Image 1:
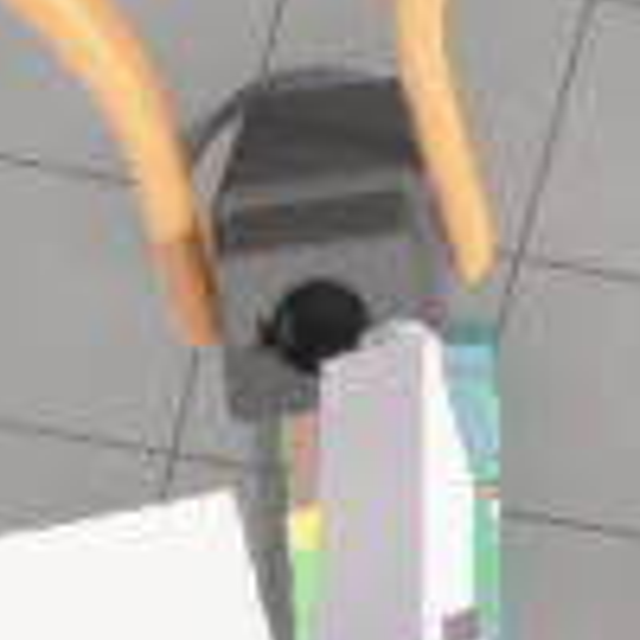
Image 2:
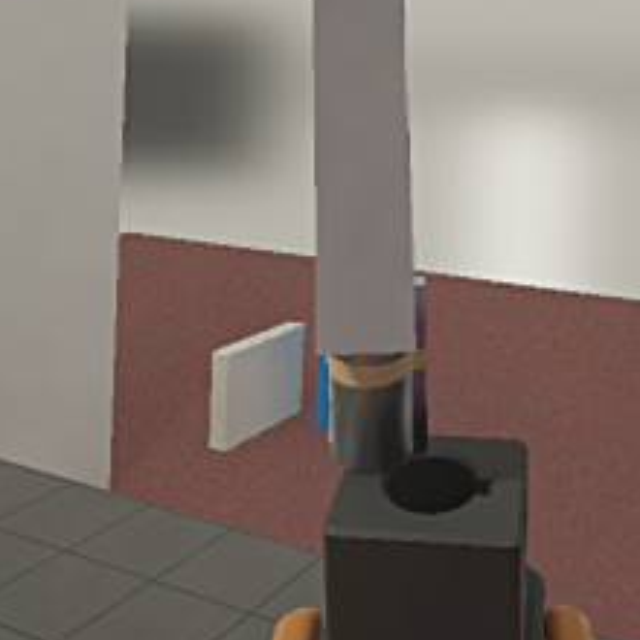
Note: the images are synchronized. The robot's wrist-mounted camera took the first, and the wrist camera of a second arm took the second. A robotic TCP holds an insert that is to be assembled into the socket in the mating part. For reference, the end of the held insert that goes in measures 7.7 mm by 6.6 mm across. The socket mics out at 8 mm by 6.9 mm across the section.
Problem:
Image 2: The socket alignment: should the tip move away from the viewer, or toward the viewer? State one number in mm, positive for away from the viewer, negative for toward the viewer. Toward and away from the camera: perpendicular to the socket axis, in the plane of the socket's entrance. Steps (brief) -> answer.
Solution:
Image 2: tip at [372, 448], socket at [431, 480]
Image 1: tip at [398, 363], socket at [320, 328]
Let g be the gap along the axis, d the offset away from image 2's camera, and s the offset to the right in image 2
s ≈ -4.5 mm
In image 2 it looks 2.4 mm out along the axis: 0.81 g + 0.59 d + 0.02 s = 2.4
In image 1 it looks 1.8 mm out along the axis: 0.32 g + 0.86 d + 0.4 s = 1.8
Solving: g = 0.0 mm, d = 4.2 mm
=> -4.2

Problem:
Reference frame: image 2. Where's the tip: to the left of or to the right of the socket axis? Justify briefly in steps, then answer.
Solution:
Tip at [372, 448], socket at [431, 480]
Gap along the axis ≈ 0.2 mm
Pushed straight in, it lands at [372, 450]
Its miss has a component of 58.2 px to the left
Scale that way ≈ 12.82 px/mm
Offset = 58.2 / 12.82 = 4.5 mm
=> Left

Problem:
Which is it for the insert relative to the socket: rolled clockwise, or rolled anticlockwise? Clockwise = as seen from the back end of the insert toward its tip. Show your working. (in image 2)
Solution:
Across its tip, its midline runs from [324, 450] to [420, 446]
Matched to the socket, that would run from [325, 446] to [420, 451]
So it's rolled about 9° anticlockwise
=> Anticlockwise

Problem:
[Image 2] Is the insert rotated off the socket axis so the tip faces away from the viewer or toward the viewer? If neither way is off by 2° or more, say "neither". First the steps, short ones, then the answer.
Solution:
If it were straight, the insert would be seen about 56° from end-on
It's seen about 56° from end-on
Its back end leans 56 - 56 = 0°
=> neither
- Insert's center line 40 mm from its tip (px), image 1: [392, 626]
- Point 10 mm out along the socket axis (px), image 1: [313, 378]
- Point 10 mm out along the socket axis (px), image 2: [430, 360]
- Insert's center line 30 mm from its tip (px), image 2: [363, 85]
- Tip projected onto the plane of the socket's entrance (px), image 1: [398, 363]
